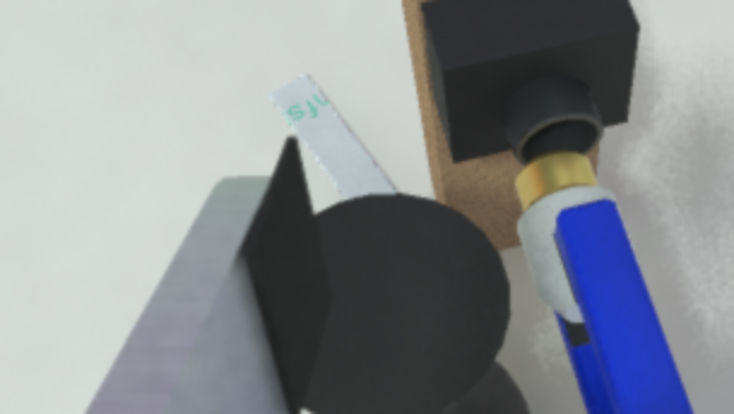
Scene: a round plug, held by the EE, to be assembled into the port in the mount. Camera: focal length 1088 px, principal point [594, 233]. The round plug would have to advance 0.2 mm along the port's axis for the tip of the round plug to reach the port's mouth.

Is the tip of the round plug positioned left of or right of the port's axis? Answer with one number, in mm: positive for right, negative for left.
-4.0
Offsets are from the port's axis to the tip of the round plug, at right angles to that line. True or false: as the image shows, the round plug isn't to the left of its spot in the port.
False
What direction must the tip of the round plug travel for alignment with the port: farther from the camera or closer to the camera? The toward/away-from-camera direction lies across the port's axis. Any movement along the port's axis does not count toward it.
closer
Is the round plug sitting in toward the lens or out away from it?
out
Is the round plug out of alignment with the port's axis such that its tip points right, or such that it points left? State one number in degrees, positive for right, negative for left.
0.0
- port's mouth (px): [559, 142]
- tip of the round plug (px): [549, 165]
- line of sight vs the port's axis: 59.2°
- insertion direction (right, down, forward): [-0.30, -0.85, 0.43]
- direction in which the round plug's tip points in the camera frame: [-0.30, -0.85, 0.43]
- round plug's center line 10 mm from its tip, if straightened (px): [561, 200]
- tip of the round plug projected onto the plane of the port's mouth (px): [549, 165]
